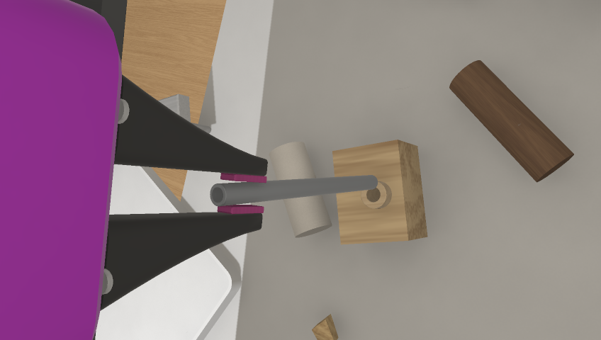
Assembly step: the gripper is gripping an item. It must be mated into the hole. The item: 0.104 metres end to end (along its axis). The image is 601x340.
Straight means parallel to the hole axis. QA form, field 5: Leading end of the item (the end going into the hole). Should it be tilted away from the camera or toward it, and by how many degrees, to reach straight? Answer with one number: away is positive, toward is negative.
3°

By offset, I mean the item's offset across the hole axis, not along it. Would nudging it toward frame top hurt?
Yes

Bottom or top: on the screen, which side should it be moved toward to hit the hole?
bottom

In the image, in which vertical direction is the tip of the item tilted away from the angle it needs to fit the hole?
Up

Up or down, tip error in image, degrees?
Up 5°

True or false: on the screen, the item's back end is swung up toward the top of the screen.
False
